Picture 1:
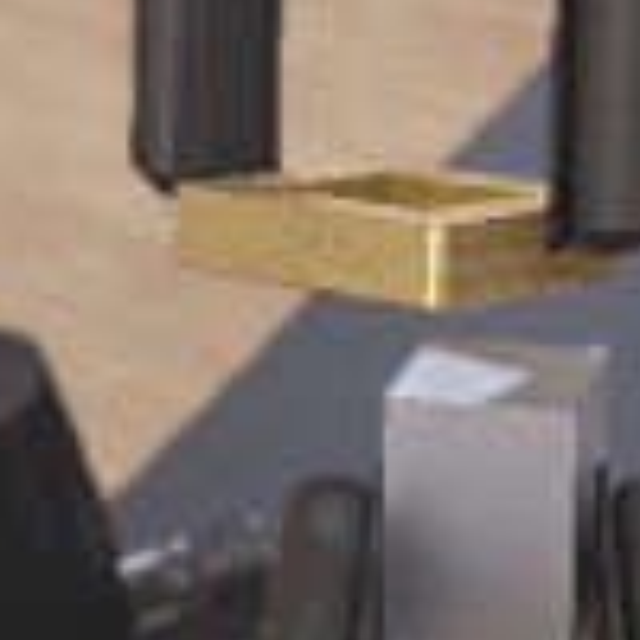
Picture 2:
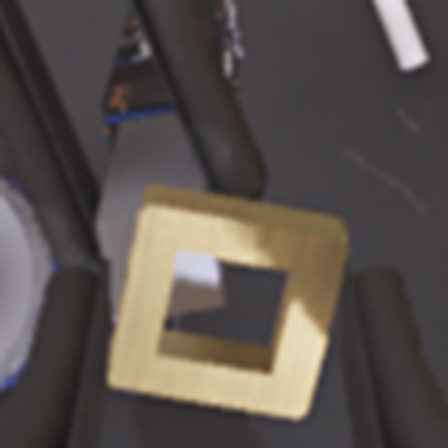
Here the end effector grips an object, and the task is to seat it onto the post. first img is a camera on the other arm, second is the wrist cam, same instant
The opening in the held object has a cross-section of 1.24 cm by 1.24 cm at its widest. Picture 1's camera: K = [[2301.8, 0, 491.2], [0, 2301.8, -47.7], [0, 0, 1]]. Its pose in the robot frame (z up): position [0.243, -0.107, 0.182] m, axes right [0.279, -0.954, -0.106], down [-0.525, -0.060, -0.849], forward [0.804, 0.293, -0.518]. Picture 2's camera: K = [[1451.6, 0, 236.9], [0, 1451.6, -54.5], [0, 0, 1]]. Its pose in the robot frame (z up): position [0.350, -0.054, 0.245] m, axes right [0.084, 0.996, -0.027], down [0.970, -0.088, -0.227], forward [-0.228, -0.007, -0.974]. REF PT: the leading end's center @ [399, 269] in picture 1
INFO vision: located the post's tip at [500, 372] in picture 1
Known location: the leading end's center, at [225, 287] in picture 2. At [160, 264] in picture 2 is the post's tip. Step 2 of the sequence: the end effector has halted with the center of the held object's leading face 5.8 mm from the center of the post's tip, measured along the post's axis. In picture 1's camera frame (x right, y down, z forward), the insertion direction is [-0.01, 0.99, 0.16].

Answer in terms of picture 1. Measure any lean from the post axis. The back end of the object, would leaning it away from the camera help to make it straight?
No
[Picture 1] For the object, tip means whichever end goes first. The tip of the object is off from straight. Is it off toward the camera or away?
toward
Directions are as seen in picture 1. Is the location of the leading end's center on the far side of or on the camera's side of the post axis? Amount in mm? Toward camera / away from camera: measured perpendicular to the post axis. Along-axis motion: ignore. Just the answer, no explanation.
far side, 3 mm
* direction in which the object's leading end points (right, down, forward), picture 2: [-0.02, -0.30, 0.95]
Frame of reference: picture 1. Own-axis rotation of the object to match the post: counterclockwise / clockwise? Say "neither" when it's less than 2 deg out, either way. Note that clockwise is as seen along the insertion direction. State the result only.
counterclockwise
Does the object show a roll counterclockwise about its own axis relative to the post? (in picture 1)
no
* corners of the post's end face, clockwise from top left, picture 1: [431, 335], [607, 350], [575, 412], [385, 395]
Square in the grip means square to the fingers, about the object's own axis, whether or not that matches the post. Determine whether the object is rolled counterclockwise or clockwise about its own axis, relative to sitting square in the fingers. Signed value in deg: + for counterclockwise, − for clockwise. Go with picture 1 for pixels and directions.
-12
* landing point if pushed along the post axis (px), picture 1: [399, 356]
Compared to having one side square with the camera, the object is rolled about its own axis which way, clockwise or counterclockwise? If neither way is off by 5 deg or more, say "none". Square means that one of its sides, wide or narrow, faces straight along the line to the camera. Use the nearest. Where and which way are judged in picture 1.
clockwise
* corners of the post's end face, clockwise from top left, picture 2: [96, 223], [203, 204], [223, 306], [116, 324]
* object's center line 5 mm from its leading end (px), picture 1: [403, 192]
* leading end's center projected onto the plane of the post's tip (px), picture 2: [225, 266]
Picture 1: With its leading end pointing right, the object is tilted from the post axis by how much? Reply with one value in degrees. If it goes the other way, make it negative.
-2
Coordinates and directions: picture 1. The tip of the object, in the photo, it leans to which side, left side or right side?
left
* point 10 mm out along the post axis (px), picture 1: [502, 218]
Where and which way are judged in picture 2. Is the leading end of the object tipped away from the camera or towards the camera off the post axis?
towards
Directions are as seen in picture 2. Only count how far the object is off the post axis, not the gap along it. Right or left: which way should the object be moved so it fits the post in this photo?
left
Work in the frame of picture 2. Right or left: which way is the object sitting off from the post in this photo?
right
